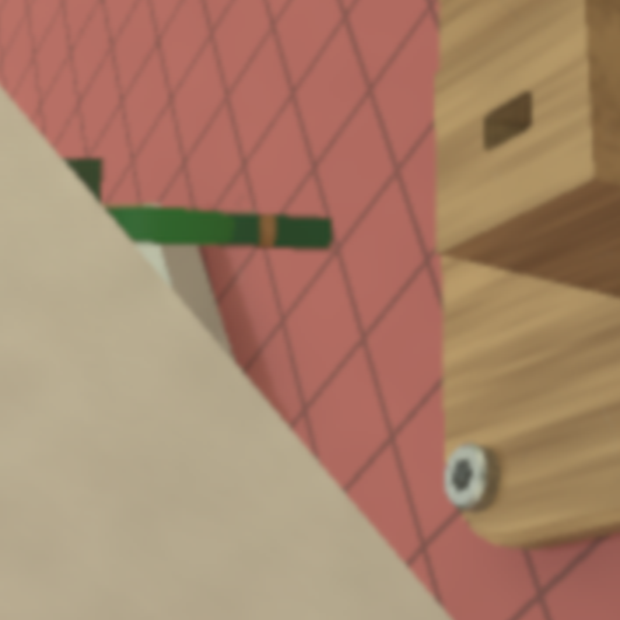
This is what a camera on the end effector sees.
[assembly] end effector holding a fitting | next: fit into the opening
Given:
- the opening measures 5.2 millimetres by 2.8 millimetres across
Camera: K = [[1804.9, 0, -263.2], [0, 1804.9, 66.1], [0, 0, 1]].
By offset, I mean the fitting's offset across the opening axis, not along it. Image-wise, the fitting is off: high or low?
Low
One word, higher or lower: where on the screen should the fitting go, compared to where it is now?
higher
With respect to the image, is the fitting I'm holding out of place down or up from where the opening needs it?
down
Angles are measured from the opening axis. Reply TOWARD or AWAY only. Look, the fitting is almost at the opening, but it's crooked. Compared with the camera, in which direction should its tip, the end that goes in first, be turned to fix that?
TOWARD
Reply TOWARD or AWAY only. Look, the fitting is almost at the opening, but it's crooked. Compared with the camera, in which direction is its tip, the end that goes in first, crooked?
AWAY
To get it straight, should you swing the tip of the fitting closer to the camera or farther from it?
closer
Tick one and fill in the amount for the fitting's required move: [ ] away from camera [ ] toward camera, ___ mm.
Toward camera, 0.7 mm
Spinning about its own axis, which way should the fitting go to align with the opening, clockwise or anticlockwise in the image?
It should go anticlockwise.
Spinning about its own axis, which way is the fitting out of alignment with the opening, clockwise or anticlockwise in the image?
It's out clockwise.
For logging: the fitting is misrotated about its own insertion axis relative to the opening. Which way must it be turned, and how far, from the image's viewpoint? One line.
counterclockwise 19 degrees
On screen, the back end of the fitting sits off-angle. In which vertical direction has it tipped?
Down
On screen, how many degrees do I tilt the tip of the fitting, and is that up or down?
9°, down
